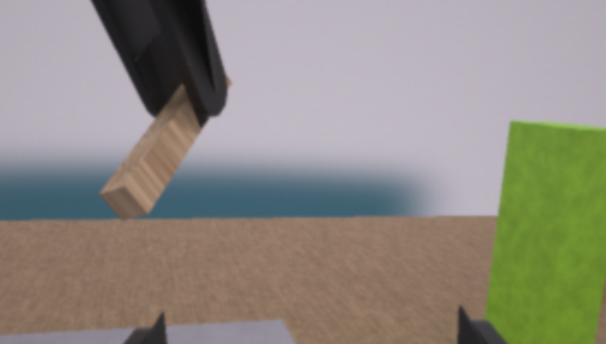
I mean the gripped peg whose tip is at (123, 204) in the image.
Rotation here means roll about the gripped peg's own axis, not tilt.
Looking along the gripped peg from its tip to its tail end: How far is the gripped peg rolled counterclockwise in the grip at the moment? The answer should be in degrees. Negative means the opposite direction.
17
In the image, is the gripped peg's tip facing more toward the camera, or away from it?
Toward
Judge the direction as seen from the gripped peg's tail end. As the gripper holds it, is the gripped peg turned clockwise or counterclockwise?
Clockwise
